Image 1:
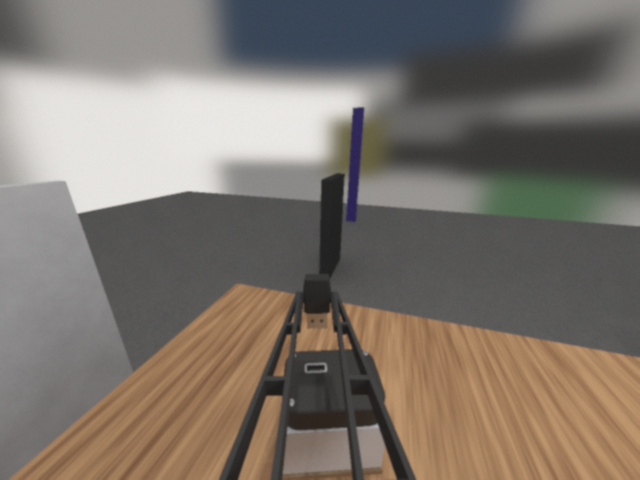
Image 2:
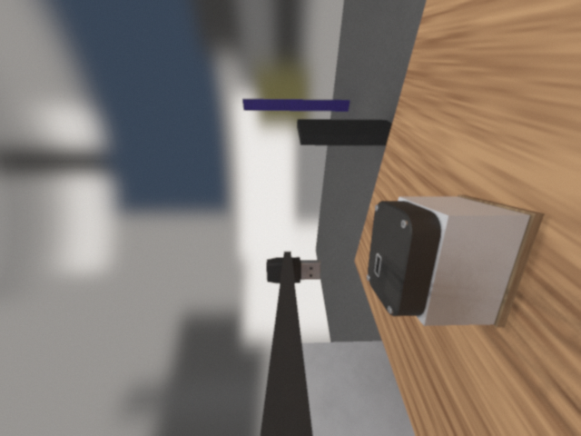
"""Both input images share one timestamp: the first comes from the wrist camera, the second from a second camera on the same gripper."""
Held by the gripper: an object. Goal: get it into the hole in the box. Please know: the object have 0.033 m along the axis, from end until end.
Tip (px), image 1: [317, 326]
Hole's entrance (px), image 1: [315, 367]
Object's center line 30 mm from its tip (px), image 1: [316, 282]
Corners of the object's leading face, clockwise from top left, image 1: [307, 323], [326, 323], [327, 328], [306, 329]
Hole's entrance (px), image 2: [377, 265]
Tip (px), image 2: [319, 269]
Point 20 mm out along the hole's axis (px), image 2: [347, 265]
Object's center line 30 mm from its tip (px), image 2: [271, 270]
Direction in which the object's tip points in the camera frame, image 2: [1.00, -0.01, 0.01]
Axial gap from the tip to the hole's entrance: 38.8 mm
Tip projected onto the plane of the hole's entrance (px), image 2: [380, 268]
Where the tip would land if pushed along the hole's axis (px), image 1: [316, 374]
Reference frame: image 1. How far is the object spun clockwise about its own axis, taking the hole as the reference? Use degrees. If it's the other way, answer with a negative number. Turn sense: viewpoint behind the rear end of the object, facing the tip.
3
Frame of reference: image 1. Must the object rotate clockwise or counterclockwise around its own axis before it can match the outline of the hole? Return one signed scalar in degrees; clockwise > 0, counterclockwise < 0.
-3
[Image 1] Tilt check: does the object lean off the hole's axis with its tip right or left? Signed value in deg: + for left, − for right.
-1
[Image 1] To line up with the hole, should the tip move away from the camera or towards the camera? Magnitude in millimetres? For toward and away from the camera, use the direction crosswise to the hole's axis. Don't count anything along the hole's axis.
Away, 4.8 mm
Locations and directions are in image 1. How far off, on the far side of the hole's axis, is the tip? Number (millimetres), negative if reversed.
-4.8
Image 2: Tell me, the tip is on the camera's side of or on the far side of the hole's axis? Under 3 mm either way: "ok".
Camera's side
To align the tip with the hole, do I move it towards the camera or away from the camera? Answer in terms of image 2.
Away
